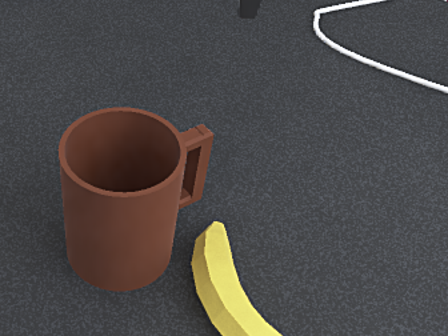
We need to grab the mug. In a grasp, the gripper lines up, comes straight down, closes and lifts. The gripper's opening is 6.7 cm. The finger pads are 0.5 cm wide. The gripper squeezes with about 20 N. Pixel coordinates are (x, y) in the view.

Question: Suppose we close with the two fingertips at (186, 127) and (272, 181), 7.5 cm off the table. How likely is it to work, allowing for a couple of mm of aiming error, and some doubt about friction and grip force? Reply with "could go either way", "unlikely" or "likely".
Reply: could go either way
